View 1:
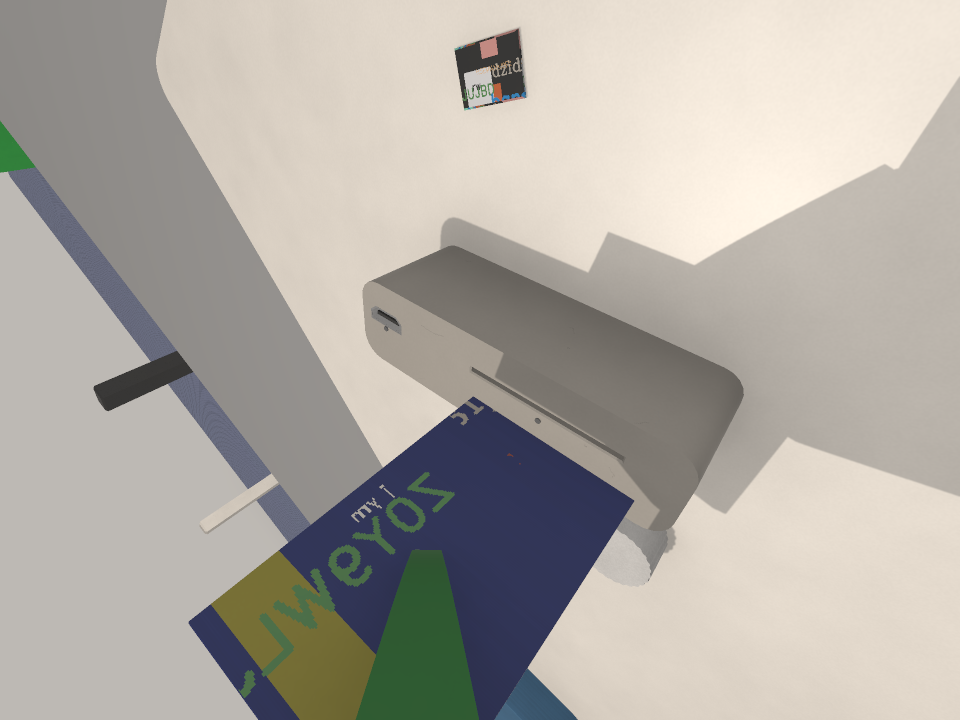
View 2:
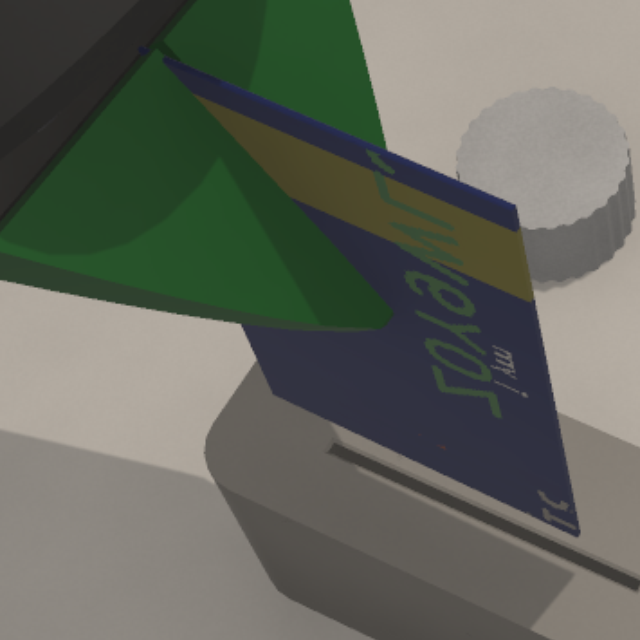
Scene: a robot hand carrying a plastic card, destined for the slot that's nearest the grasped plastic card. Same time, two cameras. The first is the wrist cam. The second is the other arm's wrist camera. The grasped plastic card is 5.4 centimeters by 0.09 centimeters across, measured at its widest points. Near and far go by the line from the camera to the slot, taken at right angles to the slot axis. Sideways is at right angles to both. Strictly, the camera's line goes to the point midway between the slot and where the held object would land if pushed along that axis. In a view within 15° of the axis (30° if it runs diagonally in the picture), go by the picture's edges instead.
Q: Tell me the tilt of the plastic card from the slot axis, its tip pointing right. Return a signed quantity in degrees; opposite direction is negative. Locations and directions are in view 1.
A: 0

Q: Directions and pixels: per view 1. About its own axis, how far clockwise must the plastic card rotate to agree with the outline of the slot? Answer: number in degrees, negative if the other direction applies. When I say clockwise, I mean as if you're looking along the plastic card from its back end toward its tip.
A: -1
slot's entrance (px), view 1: [540, 410]
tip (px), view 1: [546, 444]
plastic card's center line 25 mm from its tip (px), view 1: [493, 501]
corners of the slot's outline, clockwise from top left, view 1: [472, 368], [621, 456], [620, 461], [471, 372]
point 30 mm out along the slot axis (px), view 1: [479, 470]
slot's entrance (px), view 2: [481, 513]
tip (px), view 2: [423, 462]
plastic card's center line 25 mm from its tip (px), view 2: [396, 382]
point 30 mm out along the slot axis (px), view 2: [453, 422]
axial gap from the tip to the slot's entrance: 9.9 mm
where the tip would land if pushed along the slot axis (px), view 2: [433, 491]
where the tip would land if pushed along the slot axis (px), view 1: [564, 425]

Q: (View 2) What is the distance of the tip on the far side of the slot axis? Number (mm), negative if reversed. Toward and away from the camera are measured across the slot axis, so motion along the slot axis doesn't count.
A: +6.3

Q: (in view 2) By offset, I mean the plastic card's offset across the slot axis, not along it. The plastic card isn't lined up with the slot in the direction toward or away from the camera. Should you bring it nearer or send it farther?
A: Nearer
